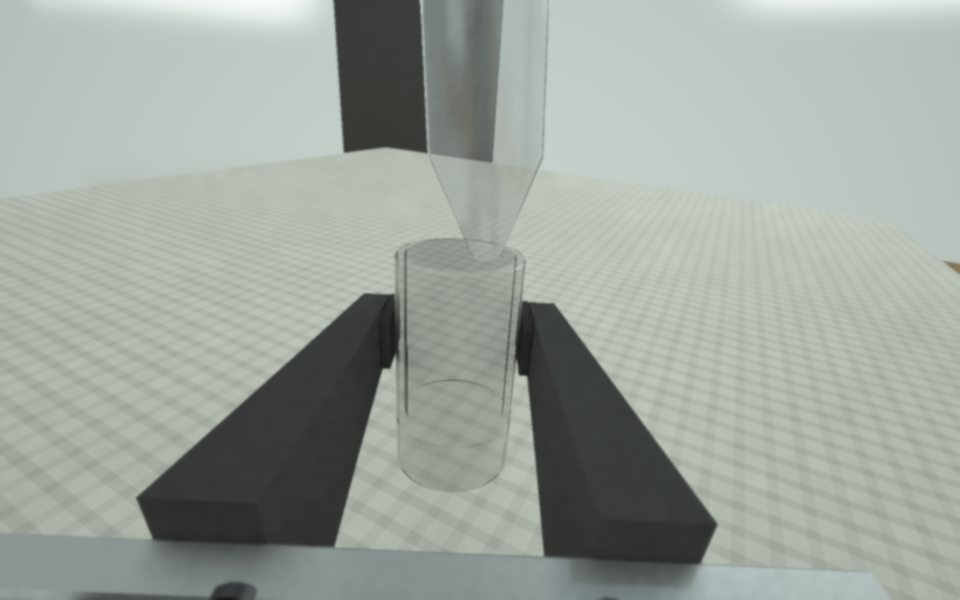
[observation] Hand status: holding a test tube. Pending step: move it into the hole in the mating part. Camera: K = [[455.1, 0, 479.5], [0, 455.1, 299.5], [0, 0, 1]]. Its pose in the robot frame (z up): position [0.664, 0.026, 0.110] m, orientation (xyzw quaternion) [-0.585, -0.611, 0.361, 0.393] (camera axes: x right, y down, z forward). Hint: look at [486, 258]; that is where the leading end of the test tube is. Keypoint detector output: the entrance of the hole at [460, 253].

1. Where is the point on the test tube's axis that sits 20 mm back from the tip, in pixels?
[486, 155]
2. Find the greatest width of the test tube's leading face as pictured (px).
26
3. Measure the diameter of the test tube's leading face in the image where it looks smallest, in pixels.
7
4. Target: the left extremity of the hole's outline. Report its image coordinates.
[404, 250]
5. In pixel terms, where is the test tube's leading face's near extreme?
[486, 261]
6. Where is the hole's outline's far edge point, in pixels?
[462, 240]
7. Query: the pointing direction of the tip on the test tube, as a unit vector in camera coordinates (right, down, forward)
[0.01, 0.93, 0.36]
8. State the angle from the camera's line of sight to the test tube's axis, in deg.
74
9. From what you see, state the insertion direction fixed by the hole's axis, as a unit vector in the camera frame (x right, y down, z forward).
[-0.06, 0.93, 0.37]
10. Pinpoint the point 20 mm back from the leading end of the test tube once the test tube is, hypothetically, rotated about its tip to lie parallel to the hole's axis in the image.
[493, 156]
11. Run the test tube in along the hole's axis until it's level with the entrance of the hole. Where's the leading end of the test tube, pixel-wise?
[486, 261]
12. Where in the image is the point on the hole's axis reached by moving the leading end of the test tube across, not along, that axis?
[461, 250]
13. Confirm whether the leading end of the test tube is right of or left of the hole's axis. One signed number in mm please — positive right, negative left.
5.4
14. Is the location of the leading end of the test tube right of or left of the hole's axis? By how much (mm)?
5.4 mm right
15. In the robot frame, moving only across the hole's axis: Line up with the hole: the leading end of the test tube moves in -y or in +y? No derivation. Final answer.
-y
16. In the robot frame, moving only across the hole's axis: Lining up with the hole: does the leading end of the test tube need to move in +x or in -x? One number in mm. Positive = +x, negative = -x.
-4.8
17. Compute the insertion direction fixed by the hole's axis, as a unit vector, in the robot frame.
[0.07, 0.00, -1.00]
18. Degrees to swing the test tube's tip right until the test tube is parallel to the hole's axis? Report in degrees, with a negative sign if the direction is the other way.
-4
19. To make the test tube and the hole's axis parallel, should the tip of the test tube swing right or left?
Left
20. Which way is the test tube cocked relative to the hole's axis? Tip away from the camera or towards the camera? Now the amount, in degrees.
1 degree towards
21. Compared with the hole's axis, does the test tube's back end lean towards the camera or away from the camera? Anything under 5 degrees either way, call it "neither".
neither
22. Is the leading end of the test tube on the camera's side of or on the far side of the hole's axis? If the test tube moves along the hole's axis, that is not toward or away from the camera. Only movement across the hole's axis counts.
Camera's side
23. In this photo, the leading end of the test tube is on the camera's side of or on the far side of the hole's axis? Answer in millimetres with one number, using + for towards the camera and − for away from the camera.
4.8
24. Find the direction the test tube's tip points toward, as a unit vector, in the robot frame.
[0.08, 0.07, -0.99]
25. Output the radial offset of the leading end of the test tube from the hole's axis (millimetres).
7.3
